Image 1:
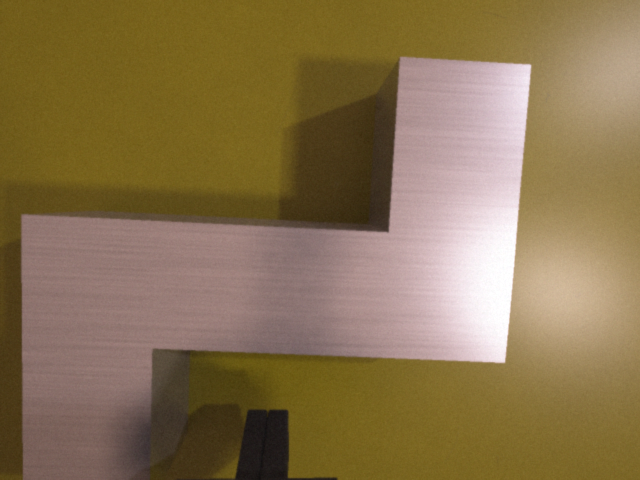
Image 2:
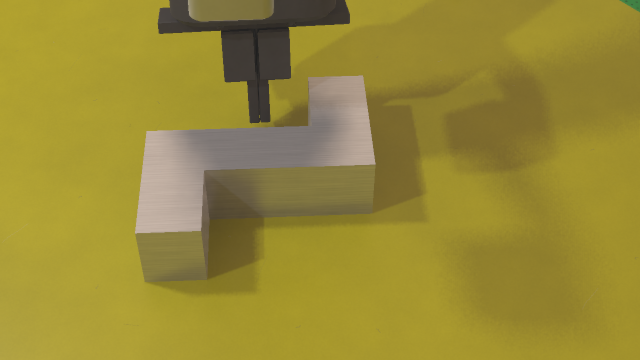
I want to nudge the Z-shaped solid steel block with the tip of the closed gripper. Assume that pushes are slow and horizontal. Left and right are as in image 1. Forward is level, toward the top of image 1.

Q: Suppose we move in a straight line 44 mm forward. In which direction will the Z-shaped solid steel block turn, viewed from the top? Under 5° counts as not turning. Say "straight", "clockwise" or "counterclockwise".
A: straight
